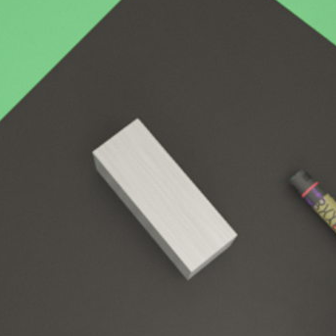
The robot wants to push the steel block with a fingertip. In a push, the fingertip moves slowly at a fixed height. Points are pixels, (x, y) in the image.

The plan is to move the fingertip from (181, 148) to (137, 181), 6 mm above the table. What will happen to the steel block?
It slides, and turns counterclockwise by about 25° (seen from above).
